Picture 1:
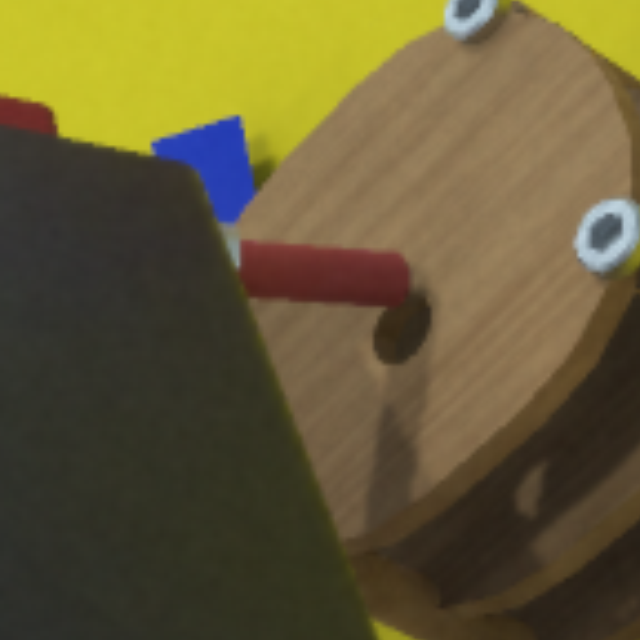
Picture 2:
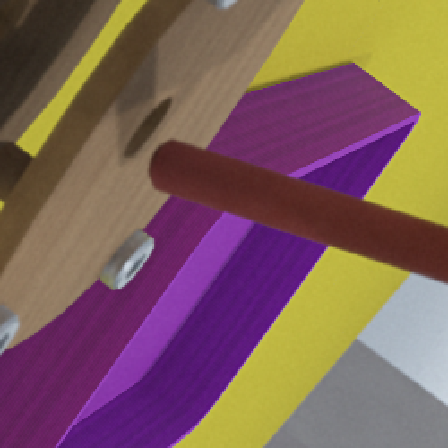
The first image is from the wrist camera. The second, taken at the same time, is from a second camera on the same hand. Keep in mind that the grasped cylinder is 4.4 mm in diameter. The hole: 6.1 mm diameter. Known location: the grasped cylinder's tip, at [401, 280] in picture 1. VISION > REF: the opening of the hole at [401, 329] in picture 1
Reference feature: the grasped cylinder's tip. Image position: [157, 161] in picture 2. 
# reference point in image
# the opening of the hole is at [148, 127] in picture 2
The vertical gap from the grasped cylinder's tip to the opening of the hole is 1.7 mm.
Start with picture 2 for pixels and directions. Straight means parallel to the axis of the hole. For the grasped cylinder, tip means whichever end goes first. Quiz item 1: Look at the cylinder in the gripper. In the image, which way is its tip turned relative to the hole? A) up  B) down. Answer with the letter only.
B
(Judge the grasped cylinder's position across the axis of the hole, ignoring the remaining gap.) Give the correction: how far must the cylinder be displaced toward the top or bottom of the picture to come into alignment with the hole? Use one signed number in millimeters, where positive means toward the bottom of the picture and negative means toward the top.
-2 mm
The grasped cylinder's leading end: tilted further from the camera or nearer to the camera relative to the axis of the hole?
Further
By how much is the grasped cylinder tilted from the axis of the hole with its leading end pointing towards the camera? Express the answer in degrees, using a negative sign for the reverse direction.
-13
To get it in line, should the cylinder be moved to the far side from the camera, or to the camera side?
To the camera side, 3 mm.
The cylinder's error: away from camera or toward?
Away from the camera.
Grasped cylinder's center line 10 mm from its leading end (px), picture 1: [287, 272]
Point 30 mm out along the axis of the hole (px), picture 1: [107, 168]
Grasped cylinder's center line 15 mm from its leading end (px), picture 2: [327, 216]
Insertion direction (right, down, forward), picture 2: [-0.80, -0.60, -0.03]
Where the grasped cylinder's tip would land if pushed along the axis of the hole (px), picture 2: [140, 149]
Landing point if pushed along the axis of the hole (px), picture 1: [417, 289]
